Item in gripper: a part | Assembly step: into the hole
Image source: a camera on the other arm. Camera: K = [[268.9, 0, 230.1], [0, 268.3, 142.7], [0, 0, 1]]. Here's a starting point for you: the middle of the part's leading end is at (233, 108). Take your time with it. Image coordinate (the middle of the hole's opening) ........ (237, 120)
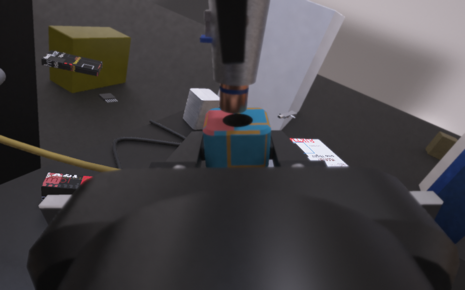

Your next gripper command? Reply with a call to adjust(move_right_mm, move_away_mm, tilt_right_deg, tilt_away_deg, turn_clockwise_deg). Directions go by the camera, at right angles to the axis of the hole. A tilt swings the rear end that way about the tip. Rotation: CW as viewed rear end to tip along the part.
adjust(1.9, 1.3, -4, -2, 0)
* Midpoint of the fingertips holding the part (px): (231, 51)
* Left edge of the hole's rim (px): (222, 120)
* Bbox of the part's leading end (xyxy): [220, 103, 246, 113]
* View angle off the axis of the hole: 63 deg
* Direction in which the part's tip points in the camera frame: [-0.05, 0.87, 0.49]
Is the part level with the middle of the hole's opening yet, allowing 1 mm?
No
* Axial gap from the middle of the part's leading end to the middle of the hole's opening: 6.0 mm
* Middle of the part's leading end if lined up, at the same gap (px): (237, 107)
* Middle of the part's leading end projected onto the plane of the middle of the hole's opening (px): (233, 121)
